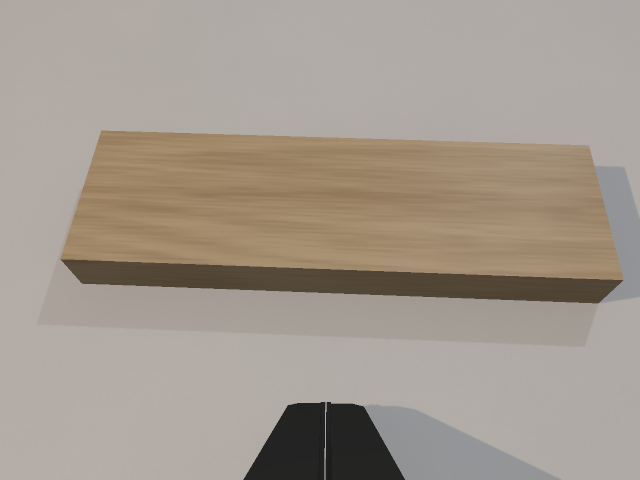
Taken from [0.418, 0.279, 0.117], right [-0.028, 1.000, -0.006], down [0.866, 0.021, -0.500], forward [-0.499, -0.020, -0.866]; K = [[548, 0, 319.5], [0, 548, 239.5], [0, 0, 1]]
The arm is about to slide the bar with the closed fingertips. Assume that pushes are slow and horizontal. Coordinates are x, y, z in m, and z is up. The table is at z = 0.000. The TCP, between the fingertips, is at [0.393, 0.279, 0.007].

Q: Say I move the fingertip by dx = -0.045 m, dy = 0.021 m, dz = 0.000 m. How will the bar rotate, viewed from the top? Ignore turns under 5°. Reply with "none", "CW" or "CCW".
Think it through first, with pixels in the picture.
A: The push goes from [325, 410] to [417, 217].
In the picture, it goes mostly up.
The center of mass is at [339, 213].
The push's line passes right of the center of mass.
Pushing up, right of the center of mass, turns it counterclockwise.
Answer: CCW

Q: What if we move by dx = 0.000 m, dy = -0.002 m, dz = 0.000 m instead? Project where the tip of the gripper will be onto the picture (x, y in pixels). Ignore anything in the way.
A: [313, 410]
